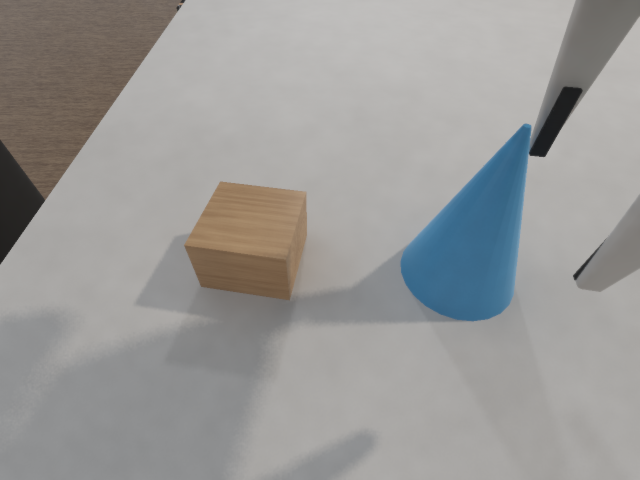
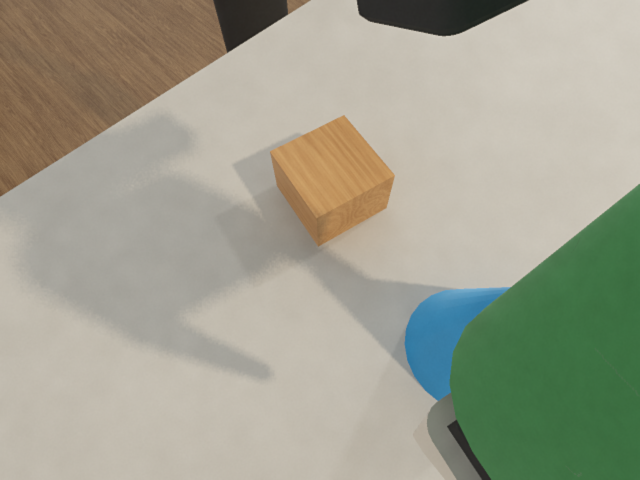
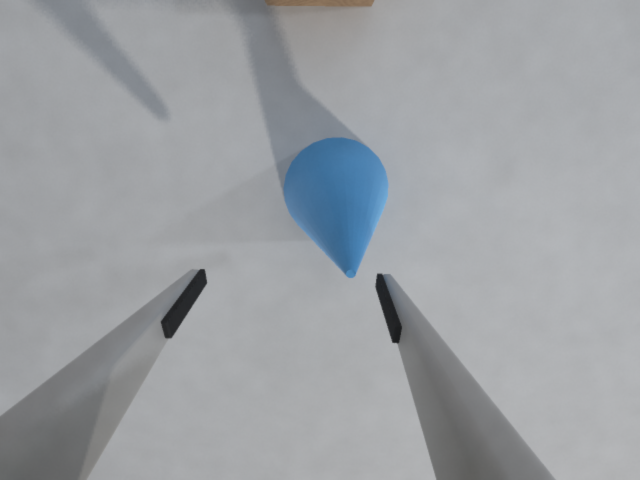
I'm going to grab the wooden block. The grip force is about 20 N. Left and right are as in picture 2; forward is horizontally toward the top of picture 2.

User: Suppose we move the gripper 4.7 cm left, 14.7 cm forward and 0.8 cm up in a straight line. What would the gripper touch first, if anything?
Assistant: Nothing
